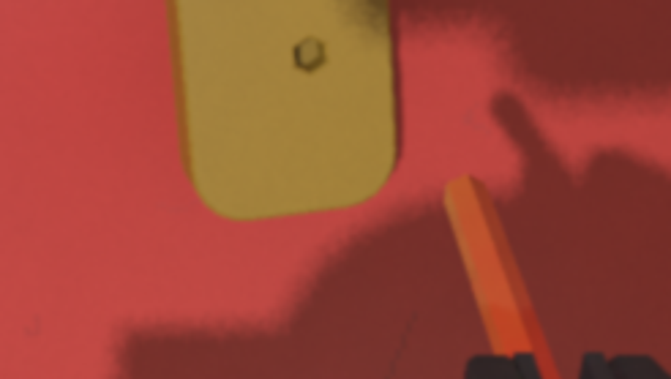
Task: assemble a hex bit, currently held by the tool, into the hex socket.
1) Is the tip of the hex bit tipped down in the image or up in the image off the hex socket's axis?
Up

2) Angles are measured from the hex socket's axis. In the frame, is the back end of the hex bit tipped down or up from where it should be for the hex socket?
down
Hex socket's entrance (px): (310, 55)
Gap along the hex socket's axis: 46.0 mm
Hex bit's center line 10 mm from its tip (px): (491, 268)
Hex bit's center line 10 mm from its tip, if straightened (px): (514, 230)

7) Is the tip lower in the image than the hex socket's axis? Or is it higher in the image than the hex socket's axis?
Lower

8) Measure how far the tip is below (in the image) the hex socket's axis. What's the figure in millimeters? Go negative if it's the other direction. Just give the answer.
+1.6
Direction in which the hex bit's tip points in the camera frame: [0.00, -0.54, 0.84]
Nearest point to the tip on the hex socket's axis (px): (463, 169)
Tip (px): (464, 191)
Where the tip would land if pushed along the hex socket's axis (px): (311, 72)

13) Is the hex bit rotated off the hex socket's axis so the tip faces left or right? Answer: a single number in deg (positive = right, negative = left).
+7

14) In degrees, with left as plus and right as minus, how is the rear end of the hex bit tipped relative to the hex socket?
+7°
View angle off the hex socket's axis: 16°
